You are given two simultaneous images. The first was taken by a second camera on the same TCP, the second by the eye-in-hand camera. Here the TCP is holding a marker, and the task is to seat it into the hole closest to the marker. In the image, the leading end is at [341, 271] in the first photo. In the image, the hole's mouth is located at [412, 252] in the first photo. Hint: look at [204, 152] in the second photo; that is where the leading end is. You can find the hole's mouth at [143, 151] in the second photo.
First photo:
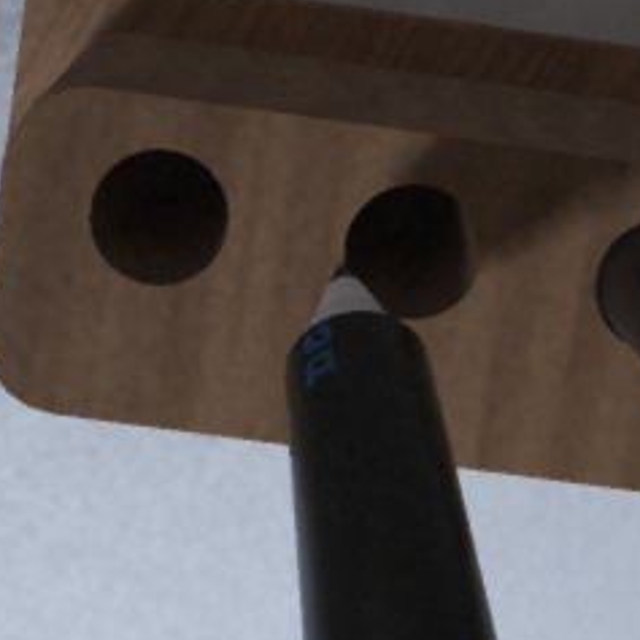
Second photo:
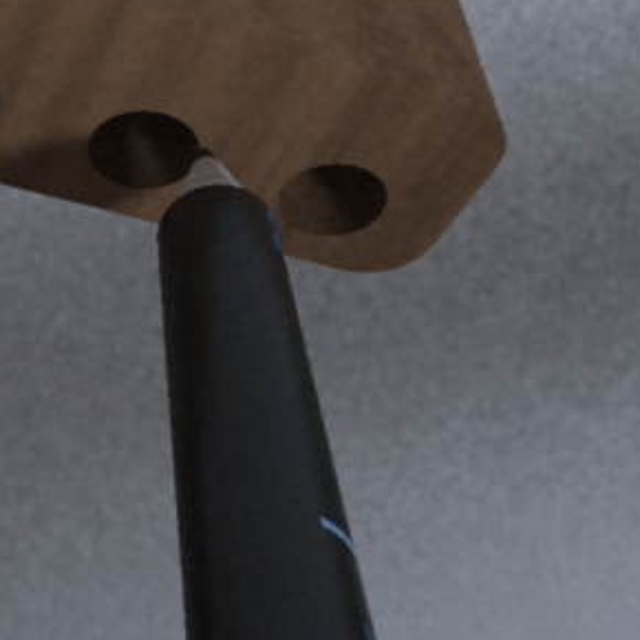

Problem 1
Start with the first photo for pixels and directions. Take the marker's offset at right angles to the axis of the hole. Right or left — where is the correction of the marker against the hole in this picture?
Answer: Right
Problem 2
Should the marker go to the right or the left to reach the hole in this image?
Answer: The right
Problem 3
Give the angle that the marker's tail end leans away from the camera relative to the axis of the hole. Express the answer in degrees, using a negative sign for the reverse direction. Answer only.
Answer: 15.0
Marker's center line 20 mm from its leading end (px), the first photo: [359, 387]
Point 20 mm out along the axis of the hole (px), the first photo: [440, 311]
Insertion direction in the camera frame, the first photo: [-0.02, -0.08, 1.00]
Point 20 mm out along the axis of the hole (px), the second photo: [141, 279]
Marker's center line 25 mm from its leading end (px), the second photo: [223, 275]
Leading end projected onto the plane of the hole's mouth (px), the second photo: [203, 150]
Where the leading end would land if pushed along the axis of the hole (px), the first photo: [341, 270]
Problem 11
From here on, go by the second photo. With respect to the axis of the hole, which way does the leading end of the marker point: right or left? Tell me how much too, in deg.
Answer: 2.9° left
